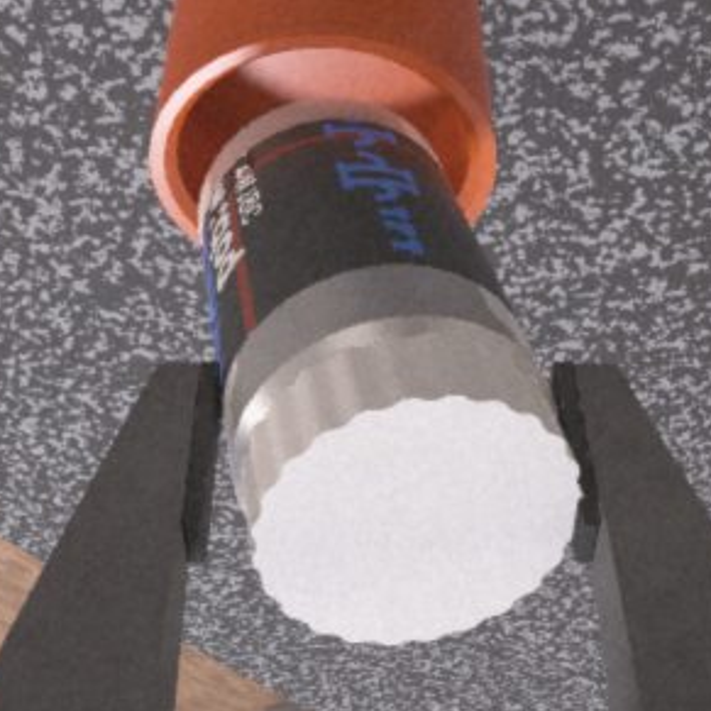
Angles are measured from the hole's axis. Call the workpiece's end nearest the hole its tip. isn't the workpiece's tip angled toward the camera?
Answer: no
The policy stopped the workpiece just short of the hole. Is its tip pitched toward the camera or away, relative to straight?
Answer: Its tip is pitched away from the camera.
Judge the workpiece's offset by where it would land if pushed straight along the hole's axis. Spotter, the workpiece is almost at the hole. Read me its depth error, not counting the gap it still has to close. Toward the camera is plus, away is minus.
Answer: -1.1 mm
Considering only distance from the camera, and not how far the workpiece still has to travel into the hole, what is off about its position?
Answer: It is too far from the camera
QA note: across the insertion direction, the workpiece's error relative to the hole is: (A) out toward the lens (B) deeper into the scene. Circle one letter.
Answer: B
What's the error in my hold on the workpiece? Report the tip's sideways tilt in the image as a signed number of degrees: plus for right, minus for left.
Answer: -9°
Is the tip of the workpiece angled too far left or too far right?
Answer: Too far left
